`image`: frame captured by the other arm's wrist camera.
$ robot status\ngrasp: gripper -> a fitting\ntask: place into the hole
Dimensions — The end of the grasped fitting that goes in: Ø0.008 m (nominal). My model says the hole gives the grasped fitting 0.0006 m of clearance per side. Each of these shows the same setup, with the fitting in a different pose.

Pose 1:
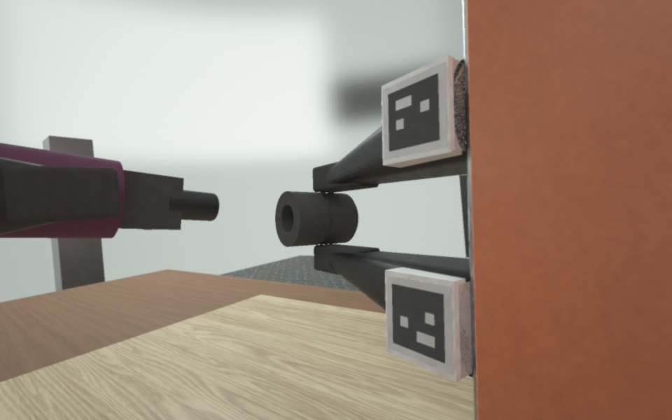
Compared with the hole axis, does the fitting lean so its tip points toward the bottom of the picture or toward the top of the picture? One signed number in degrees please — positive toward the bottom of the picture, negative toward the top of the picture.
4
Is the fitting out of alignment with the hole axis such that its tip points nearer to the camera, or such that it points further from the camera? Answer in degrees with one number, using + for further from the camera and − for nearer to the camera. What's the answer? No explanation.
12
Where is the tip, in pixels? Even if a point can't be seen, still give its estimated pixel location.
(213, 207)

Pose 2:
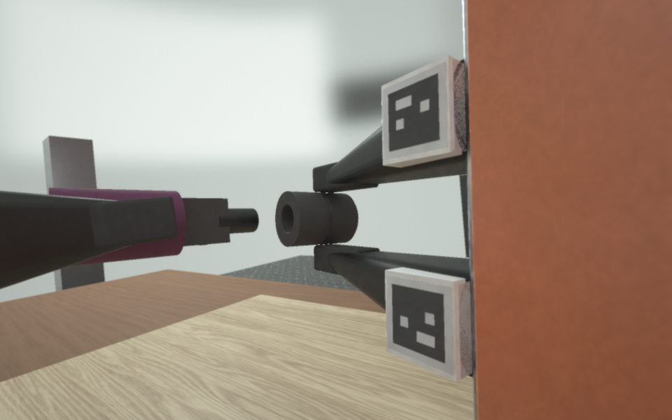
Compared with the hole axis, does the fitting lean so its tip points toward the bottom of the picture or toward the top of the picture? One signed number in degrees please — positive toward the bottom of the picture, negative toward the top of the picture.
-1
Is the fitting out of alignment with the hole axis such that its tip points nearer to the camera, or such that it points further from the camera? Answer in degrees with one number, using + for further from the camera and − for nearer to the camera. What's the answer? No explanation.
8
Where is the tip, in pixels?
(253, 220)

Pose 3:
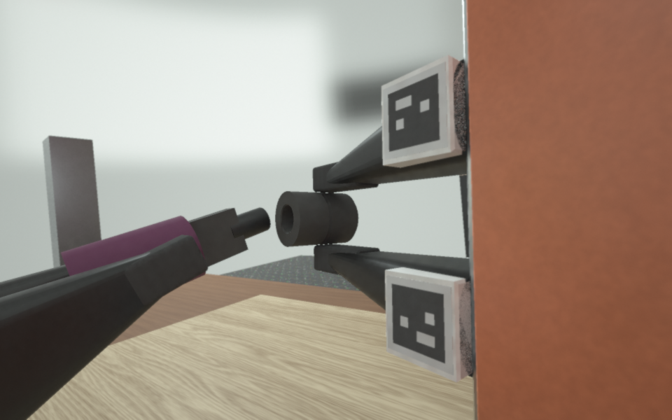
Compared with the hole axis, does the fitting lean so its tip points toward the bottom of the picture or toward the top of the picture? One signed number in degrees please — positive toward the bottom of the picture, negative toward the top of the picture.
-18
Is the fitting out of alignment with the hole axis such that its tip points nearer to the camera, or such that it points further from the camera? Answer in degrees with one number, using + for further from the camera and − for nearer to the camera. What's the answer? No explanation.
6
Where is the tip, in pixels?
(264, 218)

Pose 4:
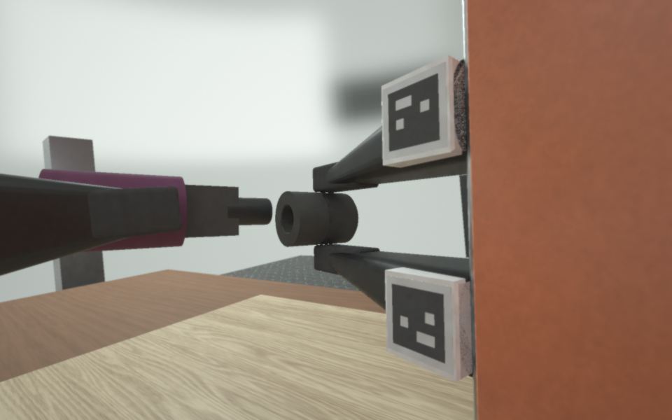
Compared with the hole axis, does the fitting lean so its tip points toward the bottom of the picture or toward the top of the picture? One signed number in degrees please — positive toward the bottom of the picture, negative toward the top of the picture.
0
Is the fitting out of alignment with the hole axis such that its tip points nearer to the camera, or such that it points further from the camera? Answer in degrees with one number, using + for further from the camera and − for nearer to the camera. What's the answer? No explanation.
0
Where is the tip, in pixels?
(267, 211)

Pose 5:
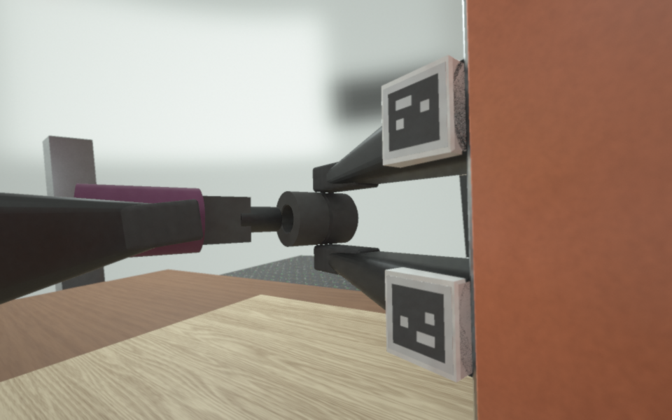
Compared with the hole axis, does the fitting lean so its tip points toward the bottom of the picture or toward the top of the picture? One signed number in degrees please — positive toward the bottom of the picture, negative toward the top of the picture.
0
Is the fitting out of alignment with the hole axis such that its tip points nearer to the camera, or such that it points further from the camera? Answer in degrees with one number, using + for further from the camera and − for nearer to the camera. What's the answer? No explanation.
0
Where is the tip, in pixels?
(276, 219)

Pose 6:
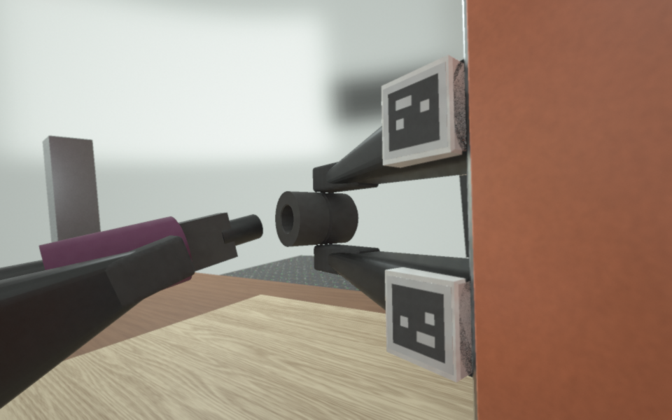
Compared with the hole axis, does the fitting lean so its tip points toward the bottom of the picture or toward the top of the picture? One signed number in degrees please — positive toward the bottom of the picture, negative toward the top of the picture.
-13
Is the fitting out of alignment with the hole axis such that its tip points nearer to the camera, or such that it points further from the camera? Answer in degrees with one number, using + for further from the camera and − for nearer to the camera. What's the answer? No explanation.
8
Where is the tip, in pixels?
(256, 226)

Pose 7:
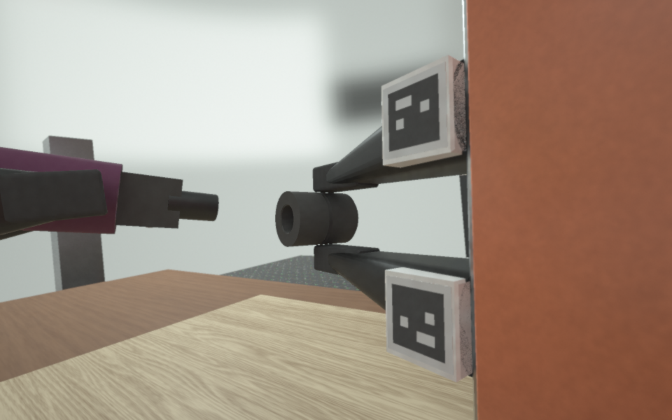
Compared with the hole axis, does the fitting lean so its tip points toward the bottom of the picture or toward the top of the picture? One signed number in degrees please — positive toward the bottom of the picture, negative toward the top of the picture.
5
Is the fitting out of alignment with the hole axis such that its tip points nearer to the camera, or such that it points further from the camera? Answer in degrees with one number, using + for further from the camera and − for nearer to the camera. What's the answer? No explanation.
-2
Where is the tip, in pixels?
(215, 208)

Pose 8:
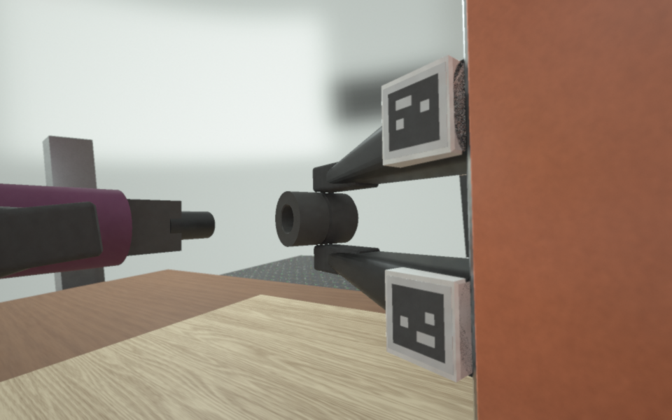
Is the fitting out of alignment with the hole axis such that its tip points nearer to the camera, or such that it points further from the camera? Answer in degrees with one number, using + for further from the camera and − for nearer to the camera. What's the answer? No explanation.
19
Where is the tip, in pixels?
(207, 224)
